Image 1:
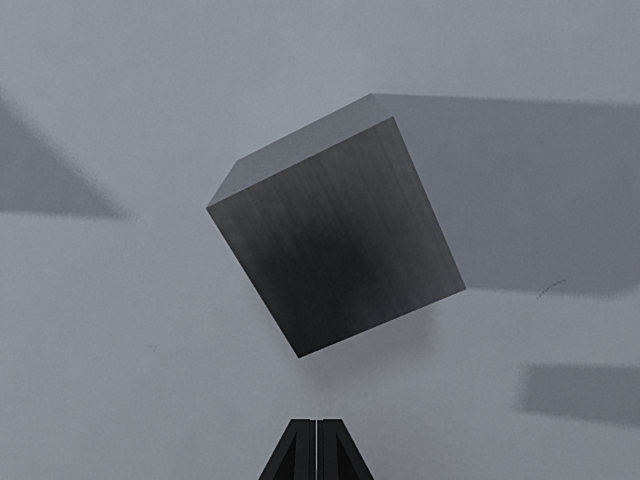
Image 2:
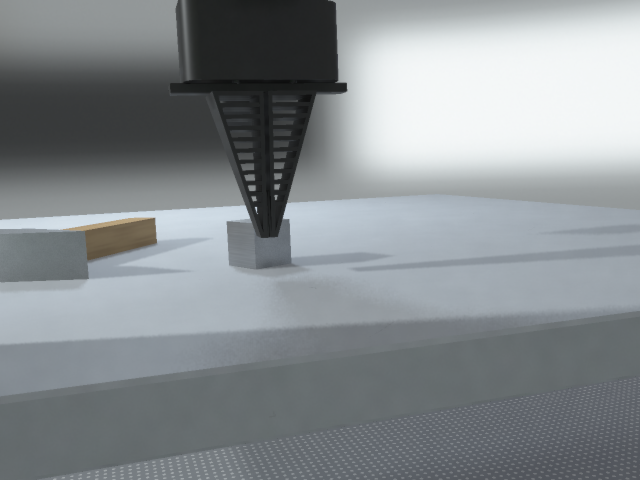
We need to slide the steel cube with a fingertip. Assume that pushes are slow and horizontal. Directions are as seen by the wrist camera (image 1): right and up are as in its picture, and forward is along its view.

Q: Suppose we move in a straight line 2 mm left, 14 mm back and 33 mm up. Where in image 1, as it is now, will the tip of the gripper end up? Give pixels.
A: (303, 297)

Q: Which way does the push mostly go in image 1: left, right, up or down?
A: up

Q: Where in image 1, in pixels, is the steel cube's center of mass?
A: (337, 216)

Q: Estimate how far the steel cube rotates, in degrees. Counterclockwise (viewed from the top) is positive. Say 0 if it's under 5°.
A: -19

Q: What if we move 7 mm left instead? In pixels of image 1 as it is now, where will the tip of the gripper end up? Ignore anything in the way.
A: (283, 446)
